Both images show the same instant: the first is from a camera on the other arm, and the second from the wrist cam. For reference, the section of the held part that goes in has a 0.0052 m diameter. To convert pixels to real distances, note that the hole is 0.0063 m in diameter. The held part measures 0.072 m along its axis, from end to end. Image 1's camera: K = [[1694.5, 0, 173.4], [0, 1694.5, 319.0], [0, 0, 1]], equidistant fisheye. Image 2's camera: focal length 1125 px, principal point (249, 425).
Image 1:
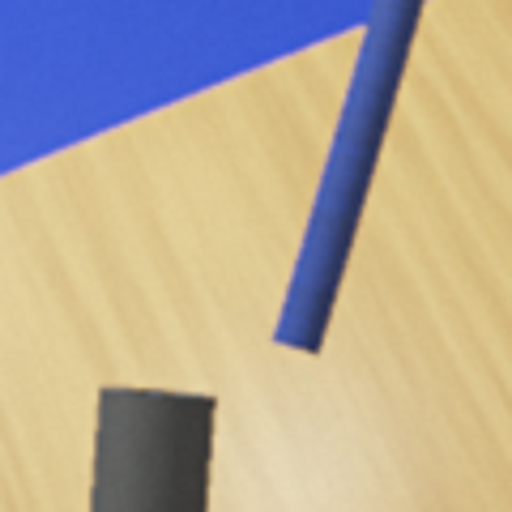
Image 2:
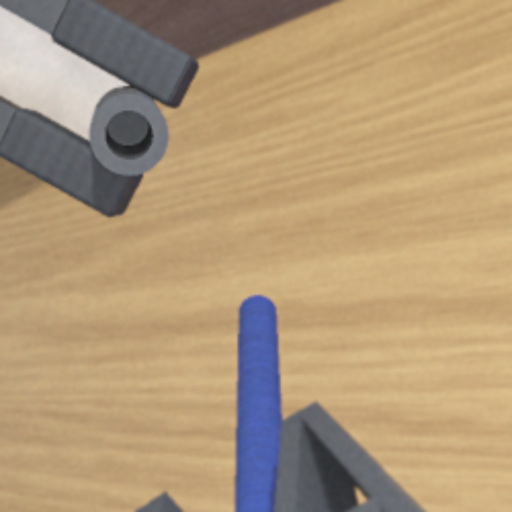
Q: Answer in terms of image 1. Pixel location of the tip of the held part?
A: (295, 349)
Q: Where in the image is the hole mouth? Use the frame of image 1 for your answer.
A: (157, 391)
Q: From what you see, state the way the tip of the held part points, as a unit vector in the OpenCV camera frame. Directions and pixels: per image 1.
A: [-0.29, 0.96, 0.02]
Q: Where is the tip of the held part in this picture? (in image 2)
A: (257, 312)
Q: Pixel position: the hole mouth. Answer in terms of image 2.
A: (129, 135)
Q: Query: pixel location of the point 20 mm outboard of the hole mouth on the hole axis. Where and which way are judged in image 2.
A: (131, 149)
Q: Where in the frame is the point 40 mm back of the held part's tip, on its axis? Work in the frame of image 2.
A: (260, 467)
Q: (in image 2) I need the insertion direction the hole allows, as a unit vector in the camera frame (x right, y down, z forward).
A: [-0.11, -0.32, 0.94]
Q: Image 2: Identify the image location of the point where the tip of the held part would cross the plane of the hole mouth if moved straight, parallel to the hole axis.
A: (254, 305)
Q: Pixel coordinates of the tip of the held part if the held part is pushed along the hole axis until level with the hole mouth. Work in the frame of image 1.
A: (291, 390)
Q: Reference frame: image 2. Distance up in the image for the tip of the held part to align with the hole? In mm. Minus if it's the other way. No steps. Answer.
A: 23.2
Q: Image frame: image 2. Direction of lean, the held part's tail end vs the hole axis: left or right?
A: Left
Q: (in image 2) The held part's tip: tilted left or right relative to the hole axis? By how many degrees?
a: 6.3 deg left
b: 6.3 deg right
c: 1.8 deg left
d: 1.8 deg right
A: b
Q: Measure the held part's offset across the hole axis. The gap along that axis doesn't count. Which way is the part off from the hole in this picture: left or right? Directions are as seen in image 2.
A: right
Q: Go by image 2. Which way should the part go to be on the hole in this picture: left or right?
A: left
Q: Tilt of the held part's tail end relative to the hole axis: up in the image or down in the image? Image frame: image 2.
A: Down
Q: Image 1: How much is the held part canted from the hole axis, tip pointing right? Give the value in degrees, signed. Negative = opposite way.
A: -12.4
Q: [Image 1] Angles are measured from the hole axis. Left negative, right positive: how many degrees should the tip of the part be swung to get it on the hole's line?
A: 12.4°
